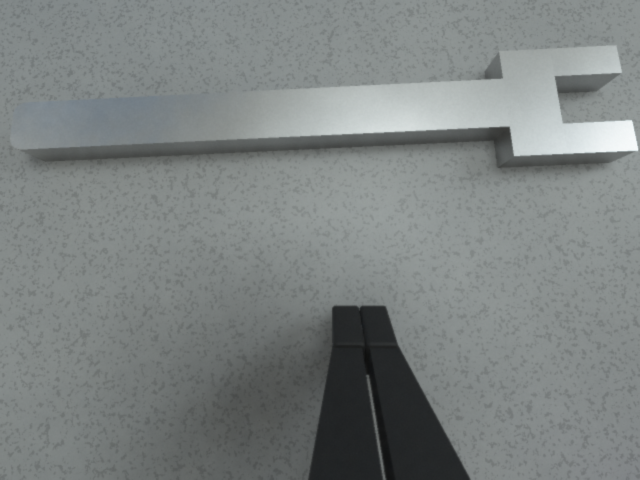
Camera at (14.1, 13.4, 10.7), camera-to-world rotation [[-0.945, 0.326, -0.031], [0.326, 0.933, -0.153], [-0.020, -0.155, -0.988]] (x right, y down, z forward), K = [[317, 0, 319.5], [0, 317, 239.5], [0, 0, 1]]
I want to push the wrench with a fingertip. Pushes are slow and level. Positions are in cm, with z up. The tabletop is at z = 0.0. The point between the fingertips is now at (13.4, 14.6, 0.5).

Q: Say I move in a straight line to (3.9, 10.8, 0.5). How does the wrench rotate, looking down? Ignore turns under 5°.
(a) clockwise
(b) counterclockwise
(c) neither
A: b
